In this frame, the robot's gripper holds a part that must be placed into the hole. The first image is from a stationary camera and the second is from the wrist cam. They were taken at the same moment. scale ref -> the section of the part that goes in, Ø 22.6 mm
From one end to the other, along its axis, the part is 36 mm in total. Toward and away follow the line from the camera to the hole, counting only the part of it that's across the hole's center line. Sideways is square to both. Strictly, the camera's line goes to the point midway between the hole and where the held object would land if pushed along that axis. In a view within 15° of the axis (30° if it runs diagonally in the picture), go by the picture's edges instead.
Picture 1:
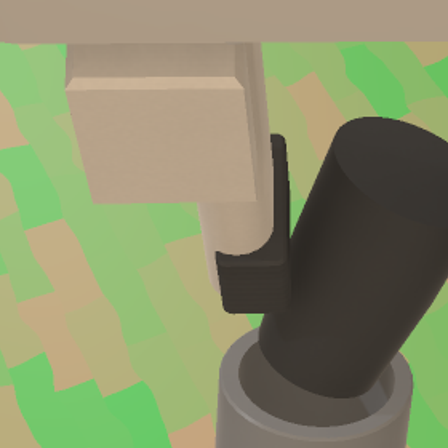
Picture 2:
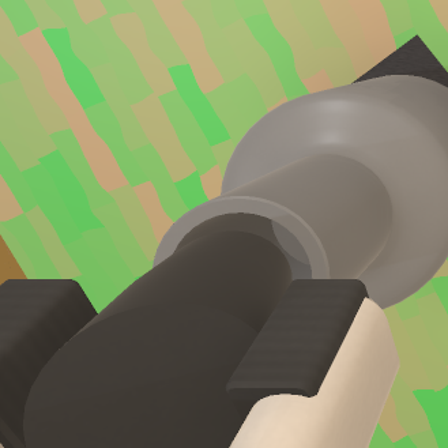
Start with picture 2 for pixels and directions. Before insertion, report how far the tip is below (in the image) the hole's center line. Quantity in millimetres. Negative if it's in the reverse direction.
0
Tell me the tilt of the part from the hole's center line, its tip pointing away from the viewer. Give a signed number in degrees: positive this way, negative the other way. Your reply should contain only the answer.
14
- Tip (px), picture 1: [318, 353]
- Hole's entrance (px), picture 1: [317, 375]
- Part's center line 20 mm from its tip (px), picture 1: [369, 254]
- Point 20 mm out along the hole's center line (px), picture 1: [326, 270]
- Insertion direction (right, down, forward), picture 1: [-0.17, 0.77, 0.61]
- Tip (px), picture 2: [226, 287]
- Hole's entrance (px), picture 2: [240, 279]
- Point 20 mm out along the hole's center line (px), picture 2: [164, 334]
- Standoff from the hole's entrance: 4 mm
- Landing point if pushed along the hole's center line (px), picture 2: [240, 277]
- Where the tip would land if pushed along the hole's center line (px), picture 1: [316, 374]
